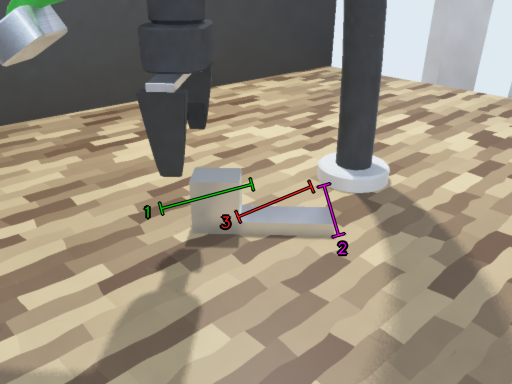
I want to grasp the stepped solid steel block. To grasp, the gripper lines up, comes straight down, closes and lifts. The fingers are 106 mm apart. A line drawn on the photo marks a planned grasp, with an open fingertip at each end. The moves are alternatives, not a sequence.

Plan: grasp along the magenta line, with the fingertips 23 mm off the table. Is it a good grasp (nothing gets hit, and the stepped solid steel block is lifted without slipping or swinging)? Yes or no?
No

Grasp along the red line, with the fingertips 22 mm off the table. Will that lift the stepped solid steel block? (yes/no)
no
